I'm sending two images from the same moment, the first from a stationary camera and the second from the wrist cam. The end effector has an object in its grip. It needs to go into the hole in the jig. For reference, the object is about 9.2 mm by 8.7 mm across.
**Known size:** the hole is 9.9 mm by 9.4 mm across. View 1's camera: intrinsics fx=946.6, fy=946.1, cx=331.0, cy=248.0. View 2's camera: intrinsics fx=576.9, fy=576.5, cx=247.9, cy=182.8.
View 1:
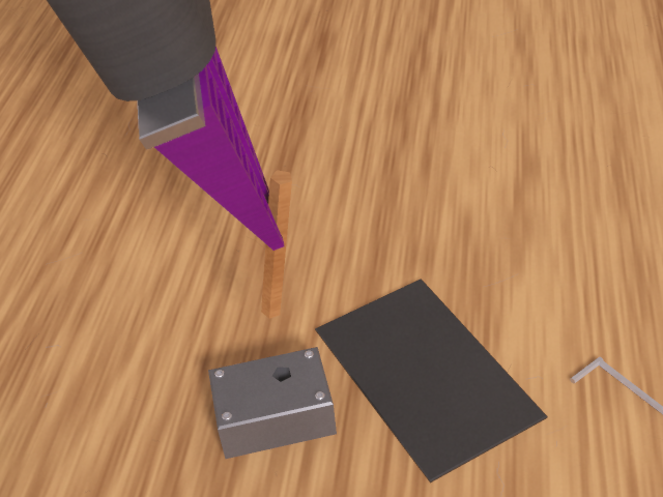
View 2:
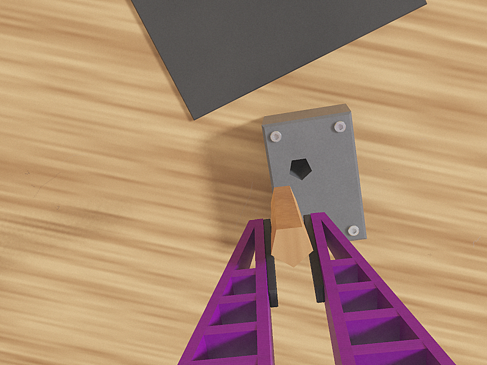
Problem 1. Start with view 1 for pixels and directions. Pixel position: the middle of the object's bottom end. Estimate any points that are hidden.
(271, 311)

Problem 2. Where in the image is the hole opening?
(282, 373)

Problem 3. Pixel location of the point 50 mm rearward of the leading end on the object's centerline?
(276, 238)

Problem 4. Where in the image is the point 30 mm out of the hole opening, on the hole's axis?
(275, 335)

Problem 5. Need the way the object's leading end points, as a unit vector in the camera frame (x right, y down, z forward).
[-0.10, 0.70, 0.71]

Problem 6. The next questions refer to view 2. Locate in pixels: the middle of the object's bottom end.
(283, 197)

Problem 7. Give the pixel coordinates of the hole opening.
(300, 168)

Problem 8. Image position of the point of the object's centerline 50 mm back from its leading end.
(286, 219)

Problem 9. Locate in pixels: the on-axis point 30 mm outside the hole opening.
(301, 187)

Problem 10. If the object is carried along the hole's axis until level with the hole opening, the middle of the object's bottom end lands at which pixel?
(284, 170)

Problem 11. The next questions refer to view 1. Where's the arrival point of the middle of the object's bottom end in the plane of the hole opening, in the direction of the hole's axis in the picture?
(280, 363)

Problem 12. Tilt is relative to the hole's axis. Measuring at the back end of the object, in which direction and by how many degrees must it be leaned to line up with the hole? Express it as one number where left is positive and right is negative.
+9°

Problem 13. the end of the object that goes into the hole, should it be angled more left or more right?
right

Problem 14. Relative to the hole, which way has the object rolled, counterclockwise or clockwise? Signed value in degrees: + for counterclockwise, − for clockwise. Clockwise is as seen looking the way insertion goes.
-2

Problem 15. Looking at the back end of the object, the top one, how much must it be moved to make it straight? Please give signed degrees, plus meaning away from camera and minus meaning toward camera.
+3°

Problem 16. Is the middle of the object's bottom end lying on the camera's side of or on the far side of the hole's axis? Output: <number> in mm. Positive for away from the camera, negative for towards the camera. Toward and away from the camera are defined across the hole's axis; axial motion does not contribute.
6.8
